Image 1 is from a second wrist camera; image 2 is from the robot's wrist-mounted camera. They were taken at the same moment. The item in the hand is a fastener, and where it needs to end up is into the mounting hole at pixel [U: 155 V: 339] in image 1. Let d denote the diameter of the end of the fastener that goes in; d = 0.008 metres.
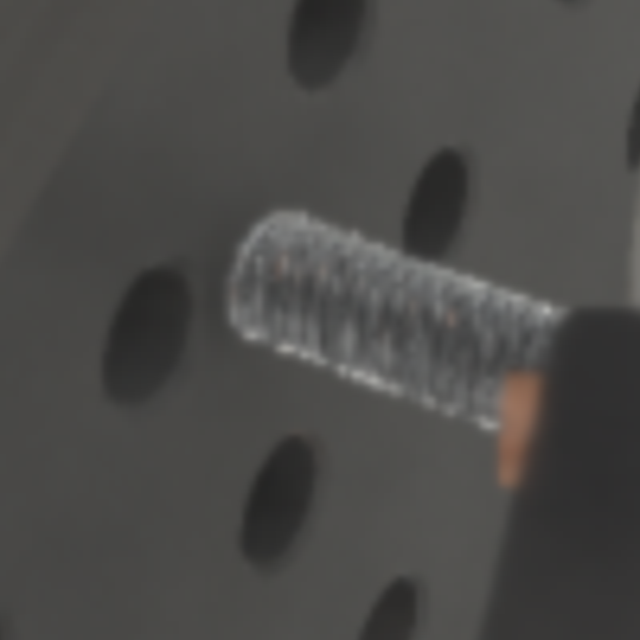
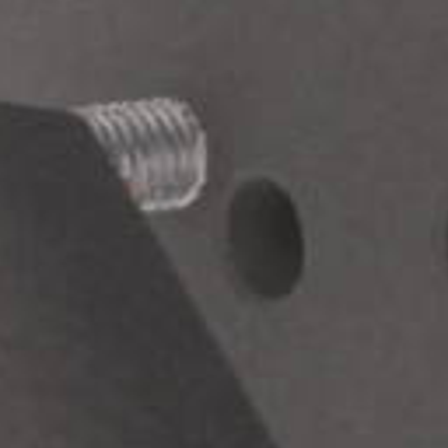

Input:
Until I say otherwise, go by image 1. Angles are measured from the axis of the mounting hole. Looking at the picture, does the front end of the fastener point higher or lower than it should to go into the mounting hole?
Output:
higher

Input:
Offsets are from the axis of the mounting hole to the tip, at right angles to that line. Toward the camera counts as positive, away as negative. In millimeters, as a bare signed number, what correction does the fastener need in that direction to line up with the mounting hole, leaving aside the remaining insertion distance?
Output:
8

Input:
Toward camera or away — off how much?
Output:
8 mm away from the camera.

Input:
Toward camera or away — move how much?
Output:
8 mm toward the camera.

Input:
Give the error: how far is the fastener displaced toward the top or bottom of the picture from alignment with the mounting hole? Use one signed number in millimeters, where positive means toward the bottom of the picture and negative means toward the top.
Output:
-6 mm

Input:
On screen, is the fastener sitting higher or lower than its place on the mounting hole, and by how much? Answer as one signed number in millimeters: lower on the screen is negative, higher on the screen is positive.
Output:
+6 mm
